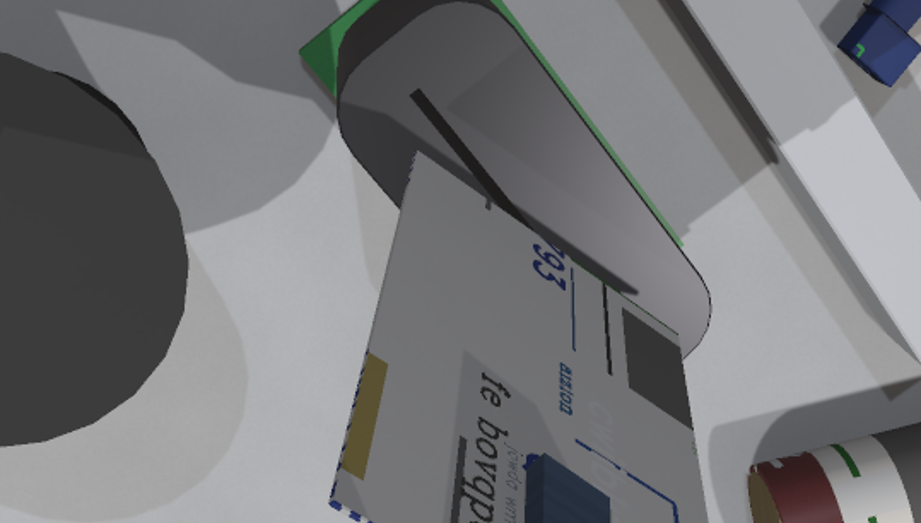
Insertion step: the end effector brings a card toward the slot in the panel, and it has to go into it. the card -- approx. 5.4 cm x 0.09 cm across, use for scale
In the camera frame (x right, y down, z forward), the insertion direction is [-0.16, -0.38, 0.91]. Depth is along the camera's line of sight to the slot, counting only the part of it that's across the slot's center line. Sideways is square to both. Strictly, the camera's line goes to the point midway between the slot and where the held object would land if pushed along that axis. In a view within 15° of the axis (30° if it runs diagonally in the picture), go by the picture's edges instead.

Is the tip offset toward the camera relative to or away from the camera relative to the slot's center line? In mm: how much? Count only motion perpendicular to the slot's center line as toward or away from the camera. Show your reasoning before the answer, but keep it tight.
Tip at (551, 247), slot at (517, 218)
Gap along the axis ≈ 10.7 mm
Pushed straight in, it lands at (542, 228)
Its miss has a component of 19.3 px away from the camera
Scale that way ≈ 5.59 px/mm
Offset = 19.3 / 5.59 = 3.5 mm
=> away, 3.5 mm
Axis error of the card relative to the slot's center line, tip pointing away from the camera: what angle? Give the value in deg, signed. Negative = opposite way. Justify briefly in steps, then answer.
Tip at (551, 247)
50 mm back along its center line: (550, 426)
If it were straight, that would be at (614, 368)
The difference has a component of 29.4 px away from the camera
At about 7.01 px/mm, that's 29.4 / 7.01 = 4.2 mm
Its rear end leans asin(4.2 / 50) = 5° that way, so its tip points toward the camera
=> -5
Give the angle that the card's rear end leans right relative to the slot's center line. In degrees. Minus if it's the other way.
-12
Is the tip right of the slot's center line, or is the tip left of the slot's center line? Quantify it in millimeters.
right, 3.1 mm
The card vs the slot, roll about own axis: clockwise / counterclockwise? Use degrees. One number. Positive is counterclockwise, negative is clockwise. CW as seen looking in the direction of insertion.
16
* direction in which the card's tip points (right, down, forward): [0.00, -0.53, 0.85]
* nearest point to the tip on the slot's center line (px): (525, 237)
